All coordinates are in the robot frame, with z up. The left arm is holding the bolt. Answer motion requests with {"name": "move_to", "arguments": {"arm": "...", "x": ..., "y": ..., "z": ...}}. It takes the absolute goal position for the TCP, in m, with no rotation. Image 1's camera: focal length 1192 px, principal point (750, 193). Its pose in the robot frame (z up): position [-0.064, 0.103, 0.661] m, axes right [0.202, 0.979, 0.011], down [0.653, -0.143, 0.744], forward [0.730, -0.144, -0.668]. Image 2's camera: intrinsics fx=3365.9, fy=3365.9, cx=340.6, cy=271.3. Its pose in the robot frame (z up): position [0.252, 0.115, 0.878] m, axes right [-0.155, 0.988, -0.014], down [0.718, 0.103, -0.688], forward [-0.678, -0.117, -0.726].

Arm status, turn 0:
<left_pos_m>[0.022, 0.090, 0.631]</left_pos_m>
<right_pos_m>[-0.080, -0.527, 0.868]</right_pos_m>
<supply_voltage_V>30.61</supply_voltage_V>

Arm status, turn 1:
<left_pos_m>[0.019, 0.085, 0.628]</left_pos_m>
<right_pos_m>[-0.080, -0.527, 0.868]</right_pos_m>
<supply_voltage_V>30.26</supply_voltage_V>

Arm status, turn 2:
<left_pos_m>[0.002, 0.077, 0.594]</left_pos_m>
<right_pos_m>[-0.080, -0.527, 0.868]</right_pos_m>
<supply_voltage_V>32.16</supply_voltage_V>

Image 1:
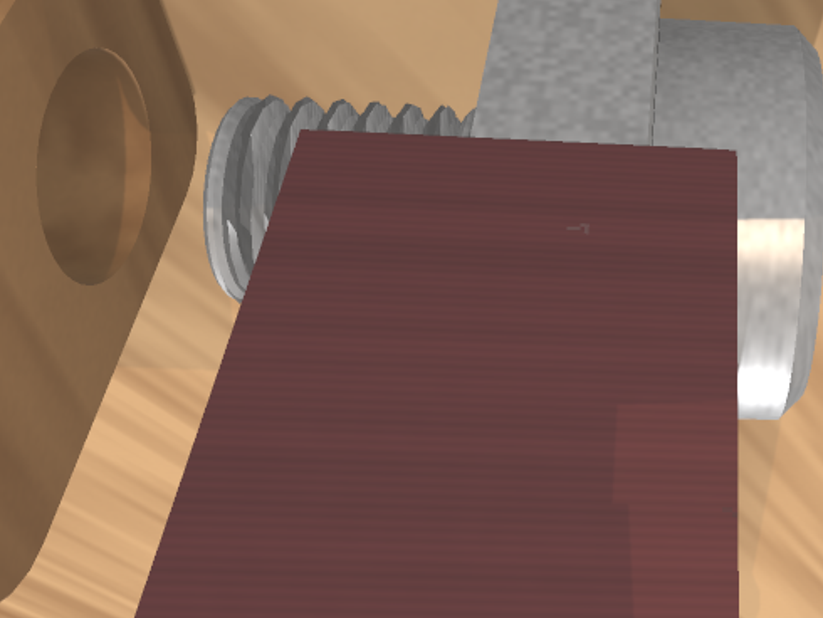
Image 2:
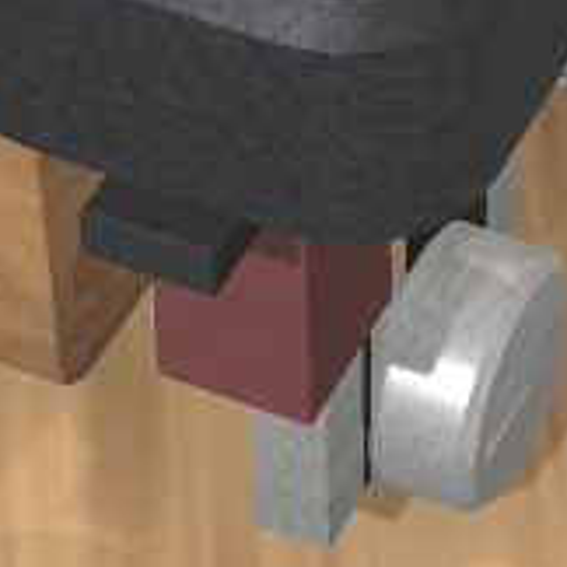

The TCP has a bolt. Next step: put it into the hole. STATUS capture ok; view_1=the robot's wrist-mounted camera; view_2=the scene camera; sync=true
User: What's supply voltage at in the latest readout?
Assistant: 32.16 V
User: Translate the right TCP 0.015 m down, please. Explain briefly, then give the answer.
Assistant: Now at [-0.080, -0.527, 0.868]
Move by [0.000, 0.000, -0.015]
x: -0.080 + 0.000 = -0.080
y: -0.527 + 0.000 = -0.527
z: 0.868 - 0.015 = 0.853
Answer: {"name": "move_to", "arguments": {"arm": "right", "x": -0.080, "y": -0.527, "z": 0.853}}
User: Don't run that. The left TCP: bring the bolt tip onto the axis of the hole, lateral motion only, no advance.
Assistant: {"name": "move_to", "arguments": {"arm": "left", "x": 0.000, "y": 0.078, "z": 0.593}}
